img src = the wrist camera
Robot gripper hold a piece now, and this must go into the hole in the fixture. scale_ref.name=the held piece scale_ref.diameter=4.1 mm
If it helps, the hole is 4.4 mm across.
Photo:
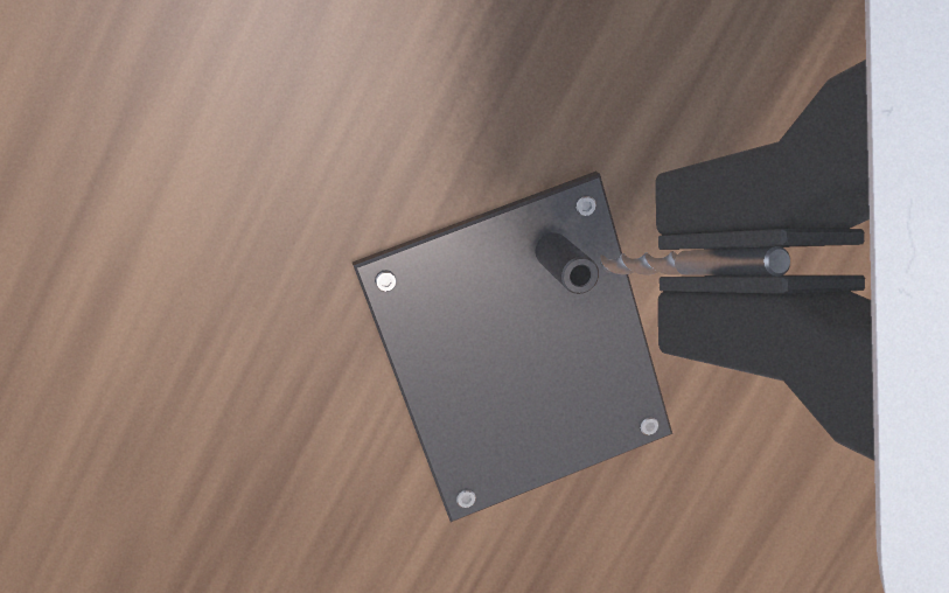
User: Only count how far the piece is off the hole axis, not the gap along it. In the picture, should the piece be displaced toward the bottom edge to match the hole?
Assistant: Yes
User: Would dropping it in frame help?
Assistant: Yes
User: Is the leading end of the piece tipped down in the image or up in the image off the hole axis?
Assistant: down
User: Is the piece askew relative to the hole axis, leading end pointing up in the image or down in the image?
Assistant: down
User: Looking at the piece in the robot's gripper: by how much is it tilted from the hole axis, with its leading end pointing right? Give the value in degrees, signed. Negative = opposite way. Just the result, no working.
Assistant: -3
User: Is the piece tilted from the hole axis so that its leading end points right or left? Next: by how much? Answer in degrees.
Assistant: 3° left
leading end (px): (605, 264)
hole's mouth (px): (580, 275)
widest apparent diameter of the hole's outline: 21 px
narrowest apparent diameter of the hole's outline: 19 px
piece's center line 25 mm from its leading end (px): (662, 263)
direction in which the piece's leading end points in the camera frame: [-0.22, 0.01, 0.98]
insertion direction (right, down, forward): [-0.18, -0.27, 0.95]
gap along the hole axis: 9.0 mm
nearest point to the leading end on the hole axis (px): (595, 289)
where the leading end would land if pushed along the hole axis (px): (590, 251)
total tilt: 17°
